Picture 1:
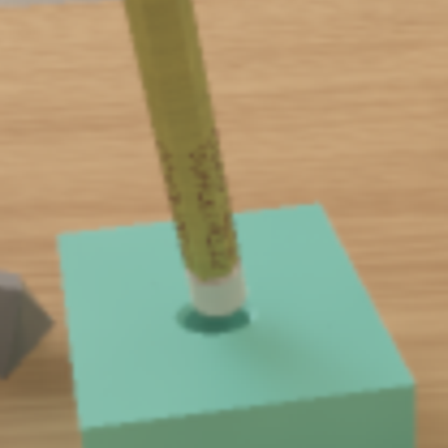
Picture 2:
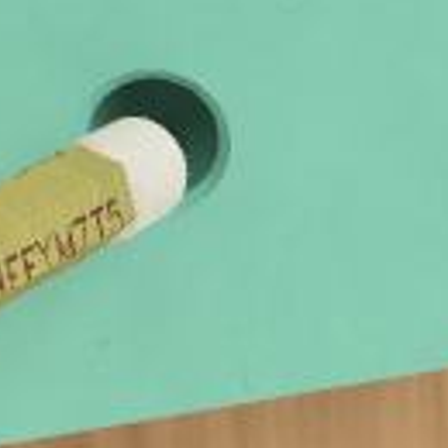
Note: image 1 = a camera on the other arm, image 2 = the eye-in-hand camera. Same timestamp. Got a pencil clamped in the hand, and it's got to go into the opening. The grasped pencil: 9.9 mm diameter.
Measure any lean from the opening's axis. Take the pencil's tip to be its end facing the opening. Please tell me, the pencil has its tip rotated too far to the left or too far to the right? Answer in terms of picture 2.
Too far to the right.

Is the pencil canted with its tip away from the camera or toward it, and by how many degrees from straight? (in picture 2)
Tip toward the camera, 6°

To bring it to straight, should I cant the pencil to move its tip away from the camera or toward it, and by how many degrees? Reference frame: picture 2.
Tip away from the camera, 6°

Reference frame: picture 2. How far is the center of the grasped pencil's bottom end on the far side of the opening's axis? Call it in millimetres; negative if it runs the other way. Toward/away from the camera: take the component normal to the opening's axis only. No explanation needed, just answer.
1.0

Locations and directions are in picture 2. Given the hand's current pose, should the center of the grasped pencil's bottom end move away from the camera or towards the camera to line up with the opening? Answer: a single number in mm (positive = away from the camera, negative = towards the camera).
-1.0
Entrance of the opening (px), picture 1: [215, 314]
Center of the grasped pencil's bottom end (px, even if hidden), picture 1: [219, 298]
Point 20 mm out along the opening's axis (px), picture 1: [208, 213]
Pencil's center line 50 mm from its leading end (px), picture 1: [175, 83]
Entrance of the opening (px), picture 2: [150, 144]
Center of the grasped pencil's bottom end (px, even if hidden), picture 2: [143, 166]
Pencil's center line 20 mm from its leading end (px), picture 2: [29, 229]
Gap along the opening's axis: 3.3 mm
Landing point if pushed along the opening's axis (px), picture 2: [148, 154]
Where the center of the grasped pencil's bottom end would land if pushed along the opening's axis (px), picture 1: [221, 315]

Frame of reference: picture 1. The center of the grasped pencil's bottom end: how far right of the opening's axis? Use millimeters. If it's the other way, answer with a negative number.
0.9

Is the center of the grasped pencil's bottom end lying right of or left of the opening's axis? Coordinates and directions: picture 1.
Right
